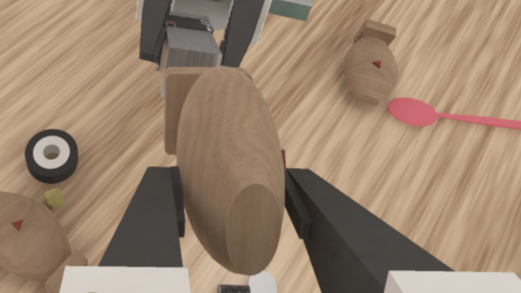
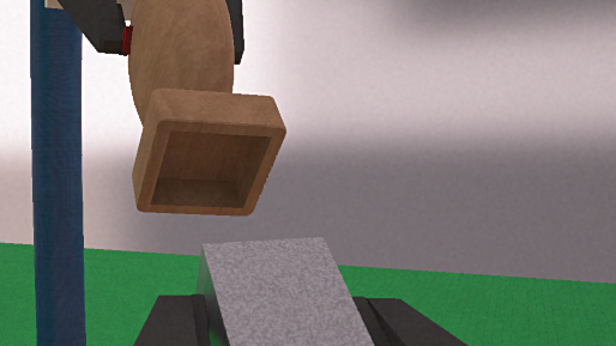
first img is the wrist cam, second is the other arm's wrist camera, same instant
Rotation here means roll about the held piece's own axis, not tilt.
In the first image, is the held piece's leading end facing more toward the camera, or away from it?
Away
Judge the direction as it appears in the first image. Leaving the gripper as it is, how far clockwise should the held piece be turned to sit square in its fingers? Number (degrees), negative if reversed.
0
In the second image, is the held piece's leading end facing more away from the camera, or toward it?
Toward
